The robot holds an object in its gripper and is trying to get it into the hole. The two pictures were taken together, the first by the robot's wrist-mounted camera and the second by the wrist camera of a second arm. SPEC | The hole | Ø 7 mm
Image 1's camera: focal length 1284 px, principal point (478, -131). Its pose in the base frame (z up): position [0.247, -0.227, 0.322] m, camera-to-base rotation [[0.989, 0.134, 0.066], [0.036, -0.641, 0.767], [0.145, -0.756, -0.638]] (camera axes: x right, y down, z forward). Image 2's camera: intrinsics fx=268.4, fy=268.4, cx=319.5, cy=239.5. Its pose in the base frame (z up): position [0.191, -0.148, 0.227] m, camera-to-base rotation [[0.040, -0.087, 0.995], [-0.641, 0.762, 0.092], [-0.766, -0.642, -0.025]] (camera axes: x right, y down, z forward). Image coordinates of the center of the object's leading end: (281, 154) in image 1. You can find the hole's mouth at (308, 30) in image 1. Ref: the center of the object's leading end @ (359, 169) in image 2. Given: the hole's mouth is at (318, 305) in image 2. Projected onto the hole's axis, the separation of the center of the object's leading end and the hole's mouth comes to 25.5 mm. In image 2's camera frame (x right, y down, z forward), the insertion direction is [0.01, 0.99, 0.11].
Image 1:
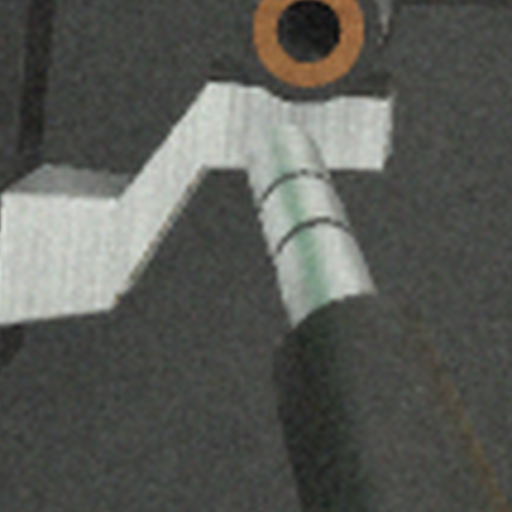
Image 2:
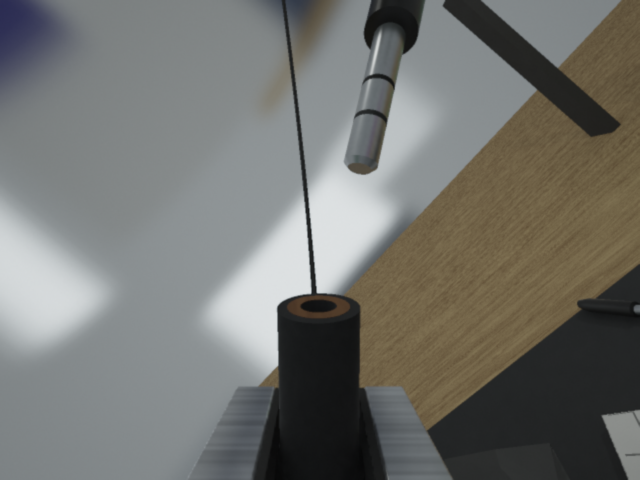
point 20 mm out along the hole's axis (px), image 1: (288, 57)
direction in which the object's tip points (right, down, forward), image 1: [-0.30, -0.26, 0.92]
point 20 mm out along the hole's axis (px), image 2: (317, 199)
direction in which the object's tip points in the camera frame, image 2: [-0.23, 0.96, -0.18]
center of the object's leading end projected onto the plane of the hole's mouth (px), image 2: (358, 304)
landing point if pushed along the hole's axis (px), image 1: (308, 102)
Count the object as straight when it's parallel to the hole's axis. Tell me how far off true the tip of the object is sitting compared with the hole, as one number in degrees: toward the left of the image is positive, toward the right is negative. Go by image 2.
13°
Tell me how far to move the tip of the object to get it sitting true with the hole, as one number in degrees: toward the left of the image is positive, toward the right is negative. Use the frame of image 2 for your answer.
-13°
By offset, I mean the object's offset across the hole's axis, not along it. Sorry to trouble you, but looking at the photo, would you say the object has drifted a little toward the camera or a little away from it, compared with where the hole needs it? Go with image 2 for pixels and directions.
away
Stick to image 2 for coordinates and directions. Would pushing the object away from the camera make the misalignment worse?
Yes
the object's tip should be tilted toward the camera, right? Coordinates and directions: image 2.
no
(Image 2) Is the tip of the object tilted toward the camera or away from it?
toward
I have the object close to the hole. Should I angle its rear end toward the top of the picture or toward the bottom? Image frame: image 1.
Top
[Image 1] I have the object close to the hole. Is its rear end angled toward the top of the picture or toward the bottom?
Bottom
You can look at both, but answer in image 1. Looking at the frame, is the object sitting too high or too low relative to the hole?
Too low
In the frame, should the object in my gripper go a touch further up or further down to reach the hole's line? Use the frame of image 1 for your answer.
up
